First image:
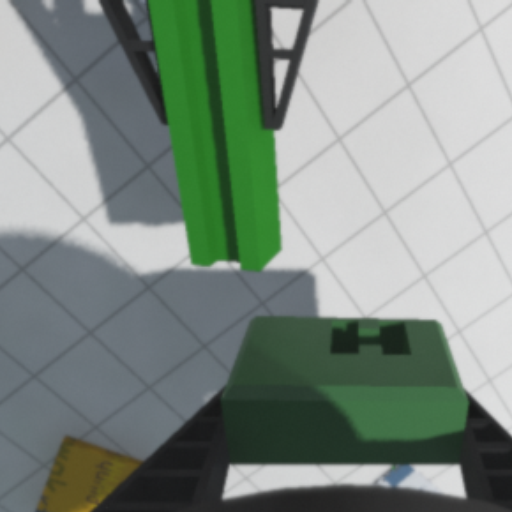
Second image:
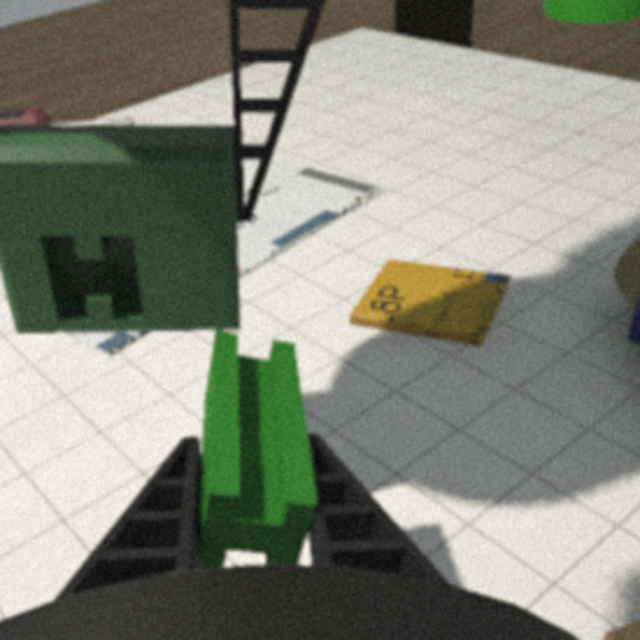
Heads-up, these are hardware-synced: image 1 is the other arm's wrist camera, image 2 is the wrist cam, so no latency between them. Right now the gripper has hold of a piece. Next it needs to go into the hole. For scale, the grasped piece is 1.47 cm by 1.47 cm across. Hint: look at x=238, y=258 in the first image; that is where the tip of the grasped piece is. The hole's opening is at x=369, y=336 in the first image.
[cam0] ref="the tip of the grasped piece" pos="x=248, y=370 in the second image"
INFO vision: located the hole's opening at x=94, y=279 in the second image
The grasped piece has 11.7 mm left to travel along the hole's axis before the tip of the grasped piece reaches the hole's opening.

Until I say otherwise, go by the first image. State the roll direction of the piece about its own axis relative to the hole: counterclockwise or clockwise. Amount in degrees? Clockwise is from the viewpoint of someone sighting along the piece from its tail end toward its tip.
clockwise, 11°
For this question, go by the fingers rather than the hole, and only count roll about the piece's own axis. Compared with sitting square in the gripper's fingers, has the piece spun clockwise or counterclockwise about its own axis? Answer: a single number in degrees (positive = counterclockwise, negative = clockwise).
-11
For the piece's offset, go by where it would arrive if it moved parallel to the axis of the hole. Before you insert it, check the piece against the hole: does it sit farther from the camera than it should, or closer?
Farther
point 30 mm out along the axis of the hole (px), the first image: x=374, y=184
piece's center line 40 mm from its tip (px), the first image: x=213, y=27
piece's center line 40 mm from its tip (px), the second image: x=252, y=512
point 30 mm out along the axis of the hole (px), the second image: x=64, y=360
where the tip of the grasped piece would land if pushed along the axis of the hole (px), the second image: x=247, y=340
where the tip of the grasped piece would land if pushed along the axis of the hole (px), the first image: x=244, y=309
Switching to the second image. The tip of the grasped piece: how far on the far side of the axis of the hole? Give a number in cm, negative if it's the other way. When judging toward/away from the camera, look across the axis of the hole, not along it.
0.64
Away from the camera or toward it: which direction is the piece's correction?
Toward the camera.
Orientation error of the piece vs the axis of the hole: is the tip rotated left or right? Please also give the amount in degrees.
0°
